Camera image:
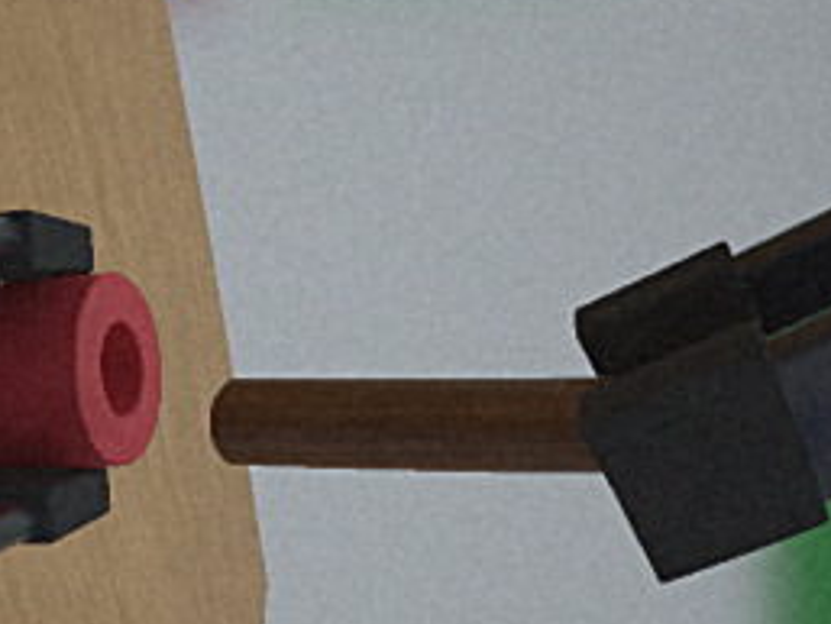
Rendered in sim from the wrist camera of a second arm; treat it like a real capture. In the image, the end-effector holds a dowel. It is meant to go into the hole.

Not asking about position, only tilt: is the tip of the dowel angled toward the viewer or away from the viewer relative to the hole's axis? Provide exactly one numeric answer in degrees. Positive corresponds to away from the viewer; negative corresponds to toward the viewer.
3
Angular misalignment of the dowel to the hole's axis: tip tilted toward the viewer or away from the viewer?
Away
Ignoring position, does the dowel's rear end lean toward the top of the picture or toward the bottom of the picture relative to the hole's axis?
Down
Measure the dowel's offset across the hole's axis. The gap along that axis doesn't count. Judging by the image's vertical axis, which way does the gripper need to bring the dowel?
Up
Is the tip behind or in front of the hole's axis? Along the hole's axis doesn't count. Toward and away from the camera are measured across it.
Behind
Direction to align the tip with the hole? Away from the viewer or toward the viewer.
Toward
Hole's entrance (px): (123, 368)
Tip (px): (222, 421)
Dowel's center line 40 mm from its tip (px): (509, 425)
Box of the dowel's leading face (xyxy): [209, 389, 235, 453]
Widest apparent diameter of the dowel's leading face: 65 px
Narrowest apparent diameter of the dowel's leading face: 26 px
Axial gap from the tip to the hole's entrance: 12.6 mm
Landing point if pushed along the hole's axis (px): (141, 424)
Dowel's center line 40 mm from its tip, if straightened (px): (510, 408)
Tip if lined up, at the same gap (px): (206, 363)
